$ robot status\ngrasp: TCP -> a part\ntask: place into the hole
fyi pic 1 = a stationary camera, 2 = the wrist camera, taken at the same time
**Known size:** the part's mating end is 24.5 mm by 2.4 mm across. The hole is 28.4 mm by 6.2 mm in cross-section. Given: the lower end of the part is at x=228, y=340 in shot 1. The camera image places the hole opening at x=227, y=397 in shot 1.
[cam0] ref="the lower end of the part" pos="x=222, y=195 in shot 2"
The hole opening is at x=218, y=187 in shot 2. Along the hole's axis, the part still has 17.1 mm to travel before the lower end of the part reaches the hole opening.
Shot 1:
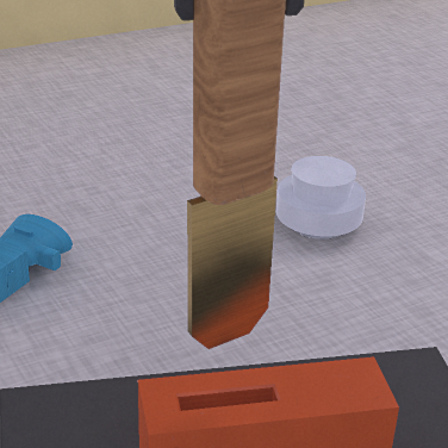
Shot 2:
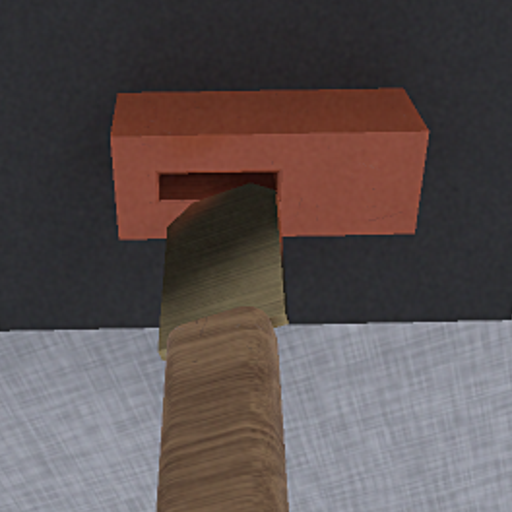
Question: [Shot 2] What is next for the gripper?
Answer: Tilt the part's back end 2 deg right and 6 deg toward the camera, pivoting on its tip. Twist it 19 deg clockwise, as seen from its back end. Shift the part 5 mm away from the camera. Then guide it straight in.
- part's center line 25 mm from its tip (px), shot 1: x=230, y=272
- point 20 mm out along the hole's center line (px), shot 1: x=230, y=342
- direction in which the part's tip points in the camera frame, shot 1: [-0.06, 0.73, 0.68]
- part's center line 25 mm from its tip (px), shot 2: x=222, y=257
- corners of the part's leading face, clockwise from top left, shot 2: x=193, y=202, x=250, y=182, x=252, y=187, x=195, y=207
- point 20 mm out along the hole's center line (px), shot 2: x=221, y=221
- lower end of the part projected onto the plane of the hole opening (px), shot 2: x=220, y=166
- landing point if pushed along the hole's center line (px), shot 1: x=226, y=386
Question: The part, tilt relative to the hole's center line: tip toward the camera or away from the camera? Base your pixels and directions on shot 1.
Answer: away
